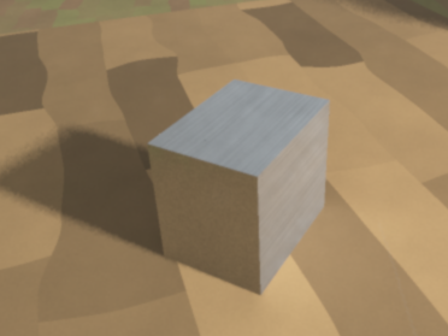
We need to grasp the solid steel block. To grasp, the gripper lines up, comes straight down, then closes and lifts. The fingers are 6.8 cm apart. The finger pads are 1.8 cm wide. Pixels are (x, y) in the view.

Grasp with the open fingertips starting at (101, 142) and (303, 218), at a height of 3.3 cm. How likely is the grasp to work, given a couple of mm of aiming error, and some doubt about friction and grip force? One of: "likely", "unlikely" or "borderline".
likely
